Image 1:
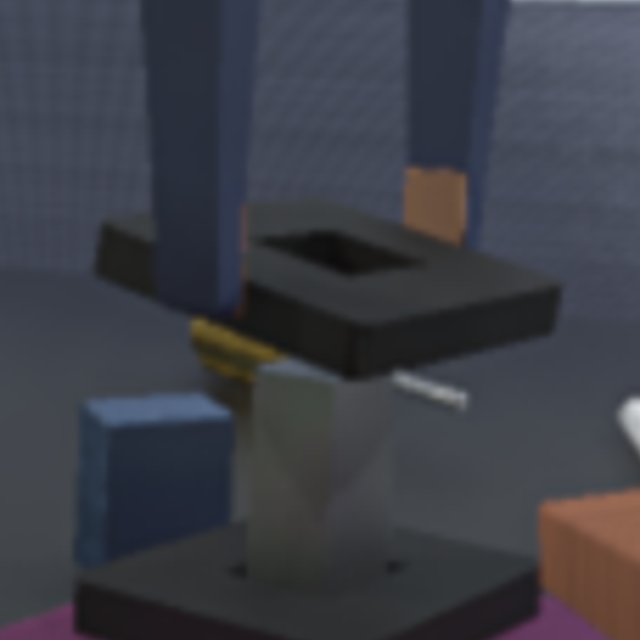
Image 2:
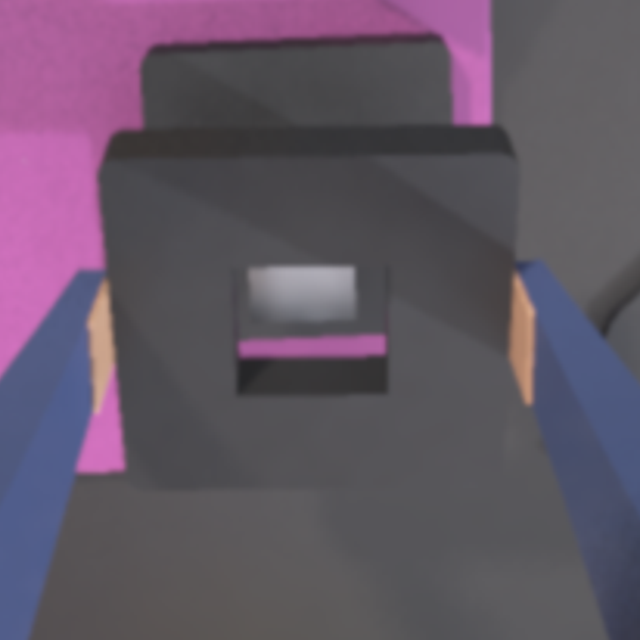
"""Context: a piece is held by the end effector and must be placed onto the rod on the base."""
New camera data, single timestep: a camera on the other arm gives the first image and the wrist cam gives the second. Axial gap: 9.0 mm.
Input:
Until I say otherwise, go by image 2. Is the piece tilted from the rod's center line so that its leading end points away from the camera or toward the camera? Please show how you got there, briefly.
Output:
If it were straight, the piece would be seen about 25° from end-on
It's seen about 35° from end-on
Its tail end leans 35 - 25 = 10° away from the camera, so its leading end points toward the camera
Answer: toward
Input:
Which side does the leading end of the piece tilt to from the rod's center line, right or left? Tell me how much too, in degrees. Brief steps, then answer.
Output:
Leading end at (311, 295)
10 mm back along its center line: (311, 342)
If it were straight, that would be at (311, 330)
The difference has a component of 0.8 px left
At about 8.09 px/mm, that's 0.8 / 8.09 = 0.1 mm
Its tail end leans asin(0.1 / 10) = 1° that way, so its leading end points right
Answer: 1° right
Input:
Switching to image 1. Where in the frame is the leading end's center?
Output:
(330, 304)
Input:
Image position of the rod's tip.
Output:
(326, 367)
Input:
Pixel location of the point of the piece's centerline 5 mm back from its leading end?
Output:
(336, 271)
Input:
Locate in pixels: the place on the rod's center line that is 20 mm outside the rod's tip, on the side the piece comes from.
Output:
(332, 231)
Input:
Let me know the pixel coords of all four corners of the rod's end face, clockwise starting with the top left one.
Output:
(254, 367), (318, 354), (396, 367), (335, 381)
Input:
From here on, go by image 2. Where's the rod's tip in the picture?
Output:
(301, 272)
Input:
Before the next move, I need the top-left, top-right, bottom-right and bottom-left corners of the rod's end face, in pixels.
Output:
(246, 225), (352, 220), (356, 319), (251, 323)
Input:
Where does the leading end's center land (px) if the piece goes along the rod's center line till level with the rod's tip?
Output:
(310, 266)
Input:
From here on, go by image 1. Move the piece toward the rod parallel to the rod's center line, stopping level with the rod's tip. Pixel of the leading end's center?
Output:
(327, 365)
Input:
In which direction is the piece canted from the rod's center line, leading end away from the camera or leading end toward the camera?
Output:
away
